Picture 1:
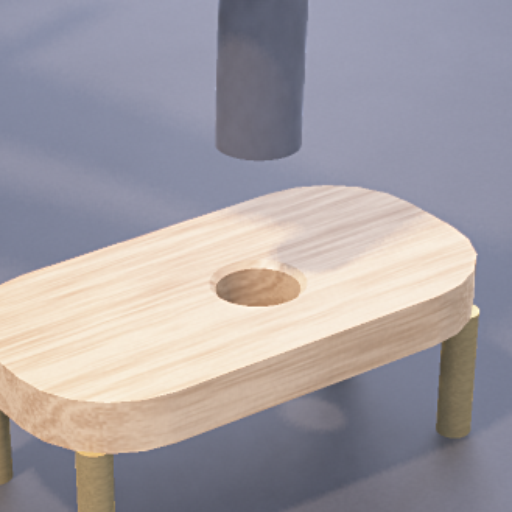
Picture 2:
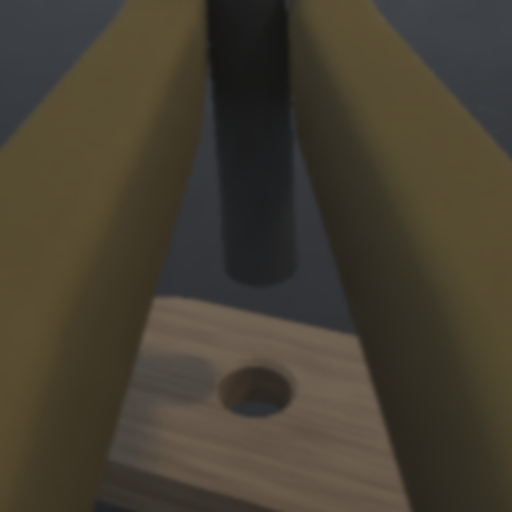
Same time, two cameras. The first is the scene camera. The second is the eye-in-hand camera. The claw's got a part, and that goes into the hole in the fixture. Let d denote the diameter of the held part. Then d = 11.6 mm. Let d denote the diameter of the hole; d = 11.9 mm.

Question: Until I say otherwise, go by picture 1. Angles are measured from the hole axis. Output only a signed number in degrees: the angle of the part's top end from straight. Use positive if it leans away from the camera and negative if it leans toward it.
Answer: 2
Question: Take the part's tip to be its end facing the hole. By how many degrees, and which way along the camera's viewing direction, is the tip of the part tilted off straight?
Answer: 2° toward the camera
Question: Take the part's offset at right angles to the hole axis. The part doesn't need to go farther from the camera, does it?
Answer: Yes, it does.
